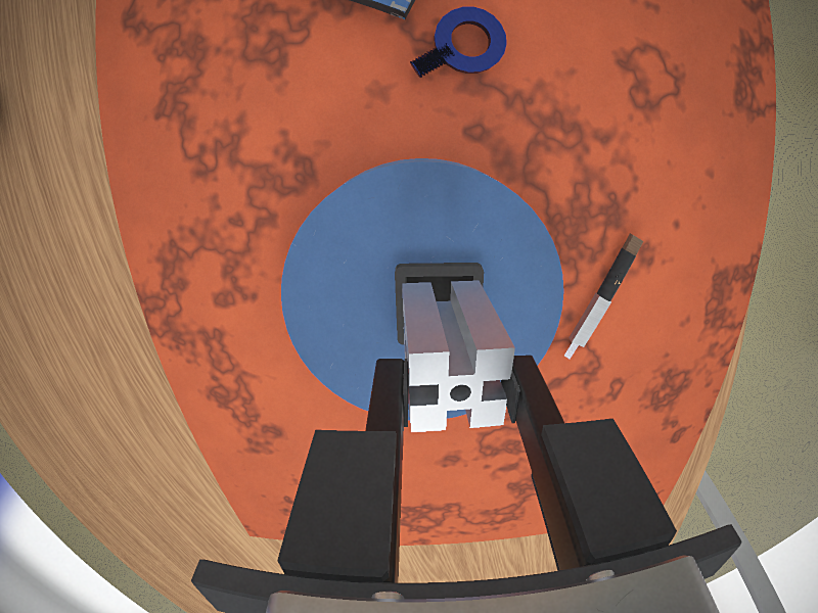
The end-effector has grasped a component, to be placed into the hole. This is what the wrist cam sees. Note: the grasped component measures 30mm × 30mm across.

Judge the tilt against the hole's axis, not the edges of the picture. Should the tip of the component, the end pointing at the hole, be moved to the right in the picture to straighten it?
Yes
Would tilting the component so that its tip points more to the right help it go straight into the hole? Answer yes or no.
yes
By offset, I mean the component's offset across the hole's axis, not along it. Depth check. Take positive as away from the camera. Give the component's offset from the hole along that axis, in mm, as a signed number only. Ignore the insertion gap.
-8
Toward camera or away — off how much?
8 mm toward the camera.
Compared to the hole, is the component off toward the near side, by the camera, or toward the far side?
Toward the near side, 8 mm.
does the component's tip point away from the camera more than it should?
no
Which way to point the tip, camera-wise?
Away from the camera.
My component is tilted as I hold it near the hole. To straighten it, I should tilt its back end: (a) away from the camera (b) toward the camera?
b
